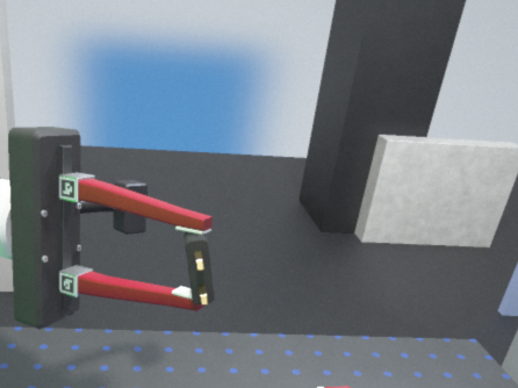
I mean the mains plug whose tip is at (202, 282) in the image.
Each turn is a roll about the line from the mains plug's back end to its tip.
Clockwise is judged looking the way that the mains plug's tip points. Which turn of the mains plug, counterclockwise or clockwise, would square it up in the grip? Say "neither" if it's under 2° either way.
counterclockwise
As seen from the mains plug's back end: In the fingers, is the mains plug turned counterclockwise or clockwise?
clockwise
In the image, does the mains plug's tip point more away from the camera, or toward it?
toward
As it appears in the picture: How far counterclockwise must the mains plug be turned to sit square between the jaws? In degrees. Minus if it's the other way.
-11.0
